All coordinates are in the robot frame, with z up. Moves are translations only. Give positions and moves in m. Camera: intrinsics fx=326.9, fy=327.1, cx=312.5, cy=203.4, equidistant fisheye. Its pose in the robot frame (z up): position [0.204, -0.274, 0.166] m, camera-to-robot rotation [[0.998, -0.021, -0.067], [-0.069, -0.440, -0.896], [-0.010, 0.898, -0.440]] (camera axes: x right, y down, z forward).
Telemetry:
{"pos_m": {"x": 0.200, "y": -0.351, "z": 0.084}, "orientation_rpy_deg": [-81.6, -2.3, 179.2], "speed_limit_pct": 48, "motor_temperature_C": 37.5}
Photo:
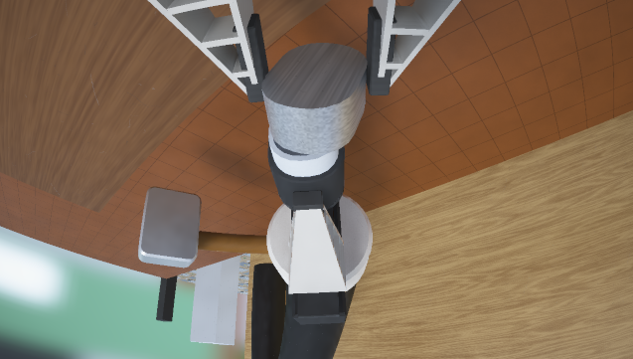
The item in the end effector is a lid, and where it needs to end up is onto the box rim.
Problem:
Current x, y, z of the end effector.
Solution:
{"x": 0.200, "y": -0.351, "z": 0.084}

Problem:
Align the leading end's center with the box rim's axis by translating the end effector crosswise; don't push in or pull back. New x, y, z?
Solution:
{"x": 0.194, "y": -0.351, "z": 0.082}
